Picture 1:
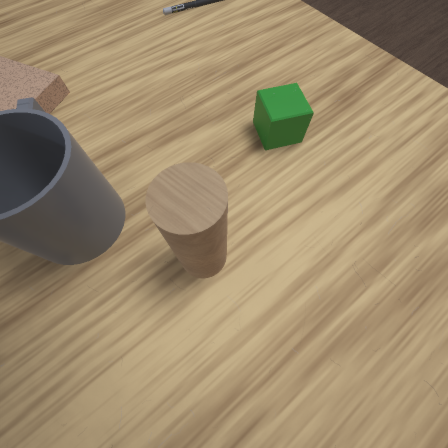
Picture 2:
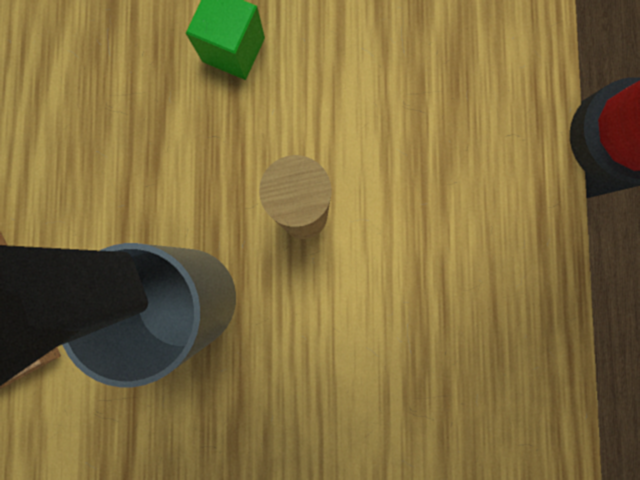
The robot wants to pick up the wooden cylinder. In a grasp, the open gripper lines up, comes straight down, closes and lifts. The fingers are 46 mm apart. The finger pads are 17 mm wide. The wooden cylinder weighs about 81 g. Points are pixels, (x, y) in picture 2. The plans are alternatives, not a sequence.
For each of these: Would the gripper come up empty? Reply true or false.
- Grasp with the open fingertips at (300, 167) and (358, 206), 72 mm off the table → true
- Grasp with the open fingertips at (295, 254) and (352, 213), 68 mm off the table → true
